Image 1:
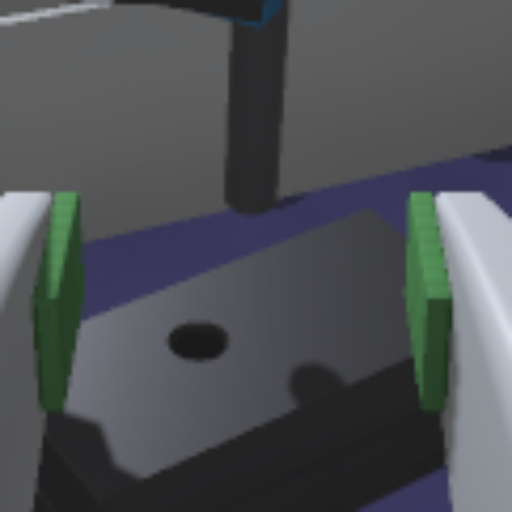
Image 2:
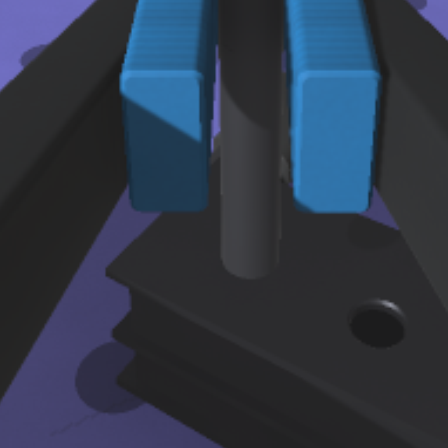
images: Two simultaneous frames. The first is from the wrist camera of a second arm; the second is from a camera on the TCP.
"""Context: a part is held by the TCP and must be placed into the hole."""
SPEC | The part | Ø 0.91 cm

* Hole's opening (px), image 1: (198, 341)
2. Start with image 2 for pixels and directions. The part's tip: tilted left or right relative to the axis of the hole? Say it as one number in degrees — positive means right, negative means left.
0
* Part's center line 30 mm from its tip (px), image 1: (258, 47)
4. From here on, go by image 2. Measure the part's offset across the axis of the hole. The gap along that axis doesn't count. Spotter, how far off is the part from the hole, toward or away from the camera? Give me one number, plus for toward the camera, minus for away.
+2.5 mm
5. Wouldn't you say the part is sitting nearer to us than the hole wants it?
Yes
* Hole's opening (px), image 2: (377, 323)
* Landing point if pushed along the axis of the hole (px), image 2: (250, 324)
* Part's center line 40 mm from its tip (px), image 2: (250, 43)
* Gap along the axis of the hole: 13.9 mm
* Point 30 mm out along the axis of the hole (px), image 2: (390, 181)
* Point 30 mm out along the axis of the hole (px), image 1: (198, 190)
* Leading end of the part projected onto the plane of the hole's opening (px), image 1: (248, 268)
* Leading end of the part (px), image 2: (250, 262)
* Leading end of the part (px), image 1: (250, 202)
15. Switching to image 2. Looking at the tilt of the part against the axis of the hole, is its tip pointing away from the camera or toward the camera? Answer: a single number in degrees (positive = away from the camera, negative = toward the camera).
-1
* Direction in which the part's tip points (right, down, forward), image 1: [-0.05, 0.78, 0.63]
